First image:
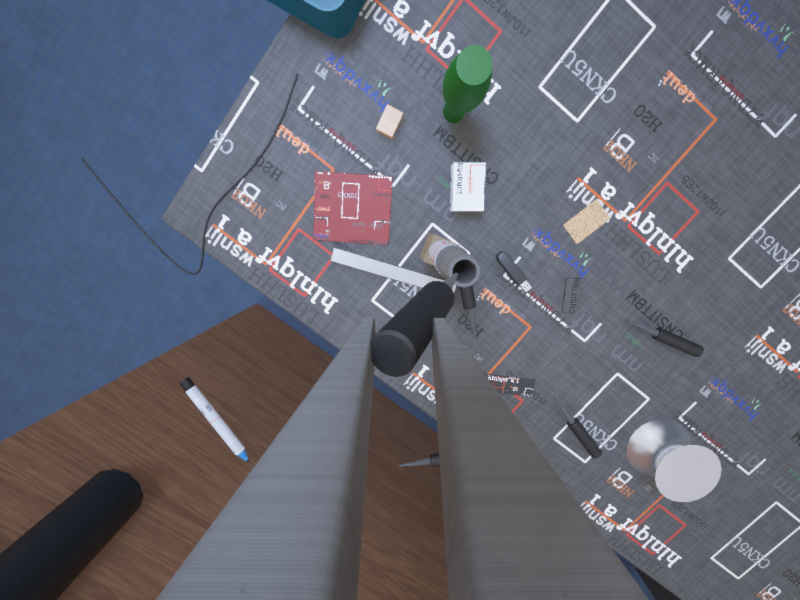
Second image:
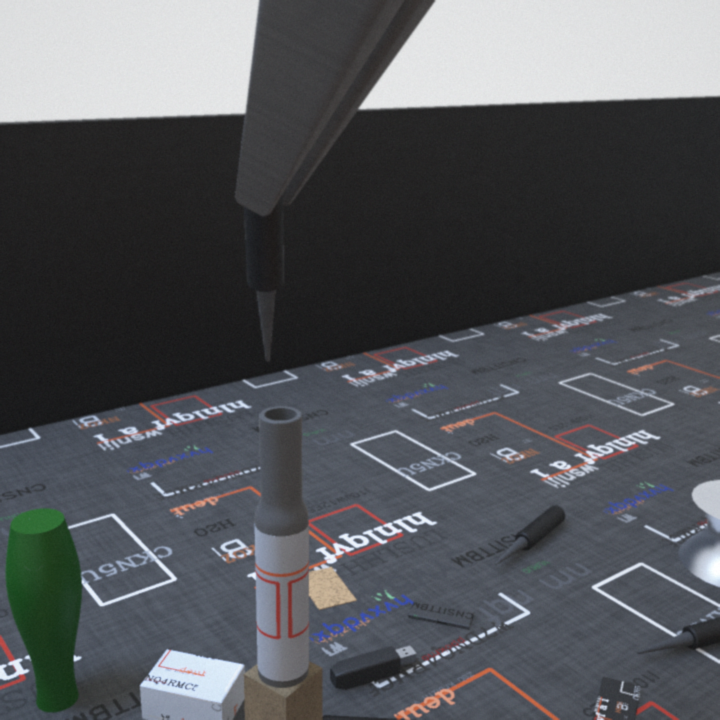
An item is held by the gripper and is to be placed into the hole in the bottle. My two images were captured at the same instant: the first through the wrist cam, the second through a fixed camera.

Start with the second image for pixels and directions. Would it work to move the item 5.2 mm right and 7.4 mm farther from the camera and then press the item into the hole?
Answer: No. Swing the item's rear end 20° farther from the camera, pivoting on its tip. Then make that move, and guide it straight in.

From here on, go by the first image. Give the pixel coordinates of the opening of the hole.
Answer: x=464, y=271

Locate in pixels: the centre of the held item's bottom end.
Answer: x=456, y=274

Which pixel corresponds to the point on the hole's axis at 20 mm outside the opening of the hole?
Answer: x=470, y=276

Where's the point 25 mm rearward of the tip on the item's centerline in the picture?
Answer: x=445, y=287

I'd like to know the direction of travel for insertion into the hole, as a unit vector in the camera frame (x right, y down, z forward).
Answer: [0.01, -0.20, 0.98]

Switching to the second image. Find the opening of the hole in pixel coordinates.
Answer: x=280, y=414

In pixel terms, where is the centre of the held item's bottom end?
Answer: x=267, y=360

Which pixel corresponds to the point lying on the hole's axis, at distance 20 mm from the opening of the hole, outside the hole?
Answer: x=280, y=371

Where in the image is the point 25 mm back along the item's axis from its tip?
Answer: x=266, y=312

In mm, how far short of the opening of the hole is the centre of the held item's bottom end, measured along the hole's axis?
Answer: 28.1 mm

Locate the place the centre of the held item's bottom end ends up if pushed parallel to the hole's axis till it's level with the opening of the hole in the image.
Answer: x=268, y=421

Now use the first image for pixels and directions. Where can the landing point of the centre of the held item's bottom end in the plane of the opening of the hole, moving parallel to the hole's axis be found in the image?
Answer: x=449, y=267

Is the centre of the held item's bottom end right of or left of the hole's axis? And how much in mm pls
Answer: 8.7 mm left
